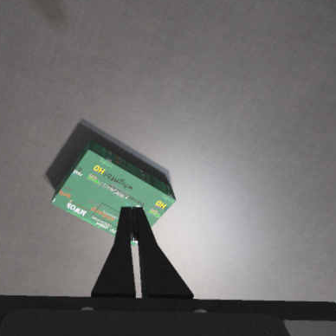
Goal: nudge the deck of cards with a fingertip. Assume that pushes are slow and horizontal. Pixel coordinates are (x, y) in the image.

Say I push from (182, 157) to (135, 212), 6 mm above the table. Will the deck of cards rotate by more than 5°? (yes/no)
yes
